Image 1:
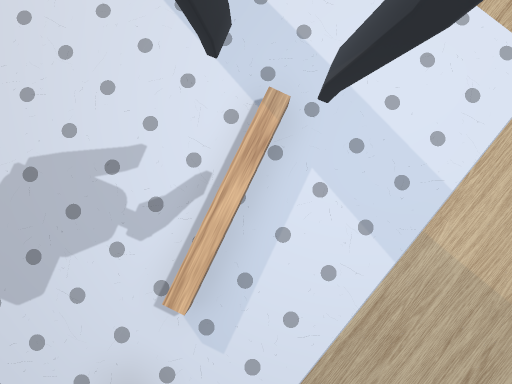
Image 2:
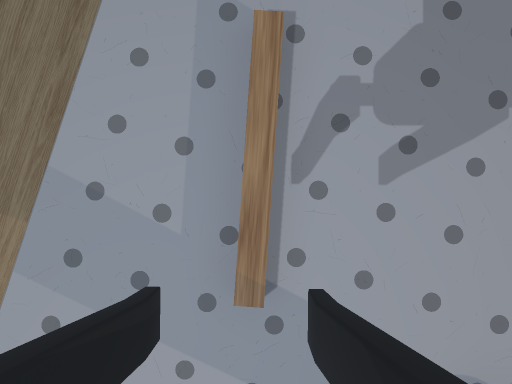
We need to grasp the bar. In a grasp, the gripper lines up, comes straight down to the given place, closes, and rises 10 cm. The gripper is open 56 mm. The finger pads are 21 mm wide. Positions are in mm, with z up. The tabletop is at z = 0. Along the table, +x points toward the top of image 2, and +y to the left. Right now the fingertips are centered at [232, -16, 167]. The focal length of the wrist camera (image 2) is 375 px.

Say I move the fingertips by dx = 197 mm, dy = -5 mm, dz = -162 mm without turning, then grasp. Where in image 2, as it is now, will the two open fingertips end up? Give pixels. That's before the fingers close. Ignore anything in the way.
[219, 8] and [288, 8]

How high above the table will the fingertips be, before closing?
5 mm

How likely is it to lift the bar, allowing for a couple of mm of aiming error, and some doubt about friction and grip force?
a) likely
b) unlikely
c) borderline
b

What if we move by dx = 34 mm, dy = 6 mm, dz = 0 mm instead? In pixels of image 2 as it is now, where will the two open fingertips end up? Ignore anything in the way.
[143, 223] and [291, 225]

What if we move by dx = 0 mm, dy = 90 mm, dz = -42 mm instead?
[0, 286] and [113, 287]
